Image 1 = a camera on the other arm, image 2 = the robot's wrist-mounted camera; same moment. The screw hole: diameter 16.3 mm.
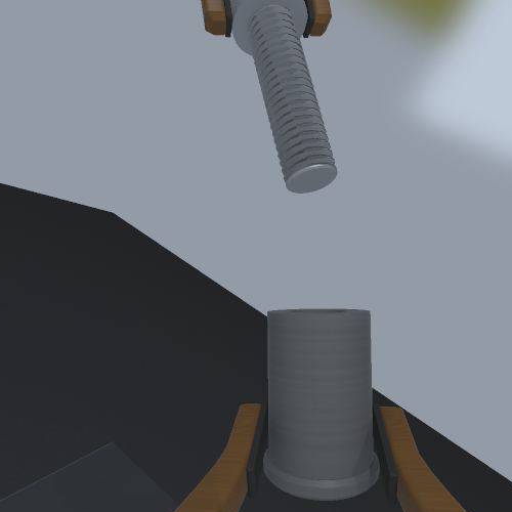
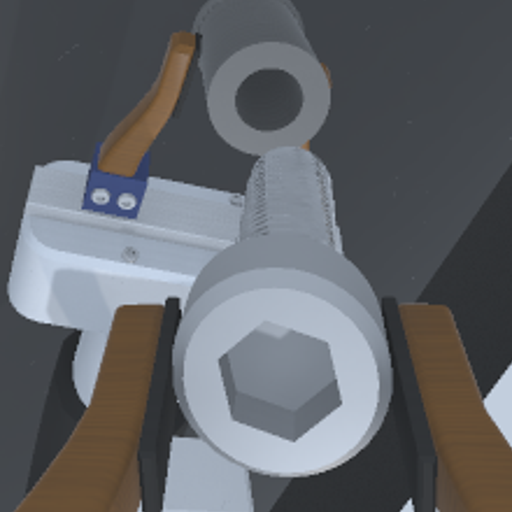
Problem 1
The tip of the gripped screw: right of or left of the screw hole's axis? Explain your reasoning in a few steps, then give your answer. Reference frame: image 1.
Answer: Tip at (312, 181), screw hole at (318, 311)
Gap along the axis ≈ 37.7 mm
Pushed straight in, it lands at (313, 311)
Its miss has a component of 4.3 px left
Scale that way ≈ 3.49 px/mm
Offset = 4.3 / 3.49 = 1.2 mm
Answer: Left
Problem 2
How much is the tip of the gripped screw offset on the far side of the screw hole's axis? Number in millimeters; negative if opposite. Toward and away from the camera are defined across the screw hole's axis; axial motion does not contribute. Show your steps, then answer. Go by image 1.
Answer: Image 1: tip at (312, 181), screw hole at (318, 311)
Image 2: tip at (289, 184), screw hole at (269, 100)
Let g be the gap along the axis, d the offset away from image 1's camera, and s the offset to the right in image 1
s ≈ -1.2 mm
In image 1 it looks 37.6 mm out along the axis: 1.0 g + 0.06 d = 37.6
In image 2 it looks 16.4 mm out along the axis: 0.43 g - 0.75 d + 0.5 s = 16.4
Solving: g = 37.7 mm, d = -1.1 mm
Answer: -1.1
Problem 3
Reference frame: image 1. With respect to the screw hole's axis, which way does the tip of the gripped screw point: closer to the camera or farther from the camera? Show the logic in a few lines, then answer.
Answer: If it were straight, the gripped screw would be seen about 107° from end-on
It's seen about 115° from end-on
Its tail end leans 115 - 107 = 8° farther from the camera, so its tip points closer to the camera
Answer: Closer
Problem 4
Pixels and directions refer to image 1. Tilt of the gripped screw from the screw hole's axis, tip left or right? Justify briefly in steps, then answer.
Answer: Tip at (312, 181)
50 mm back along its center line: (274, 40)
If it were straight, that would be at (309, 15)
The difference has a component of 37.0 px left
At about 3.25 px/mm, that's 37.0 / 3.25 = 11.4 mm
Its tail end leans asin(11.4 / 50) = 13° that way, so its tip points right
Answer: Right
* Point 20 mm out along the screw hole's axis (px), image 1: (317, 242)
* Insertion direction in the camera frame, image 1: [0.01, 1.00, -0.04]
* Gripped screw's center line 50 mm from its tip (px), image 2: (283, 307)
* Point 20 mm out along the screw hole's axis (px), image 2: (282, 138)
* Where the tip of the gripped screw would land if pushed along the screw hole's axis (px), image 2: (263, 102)
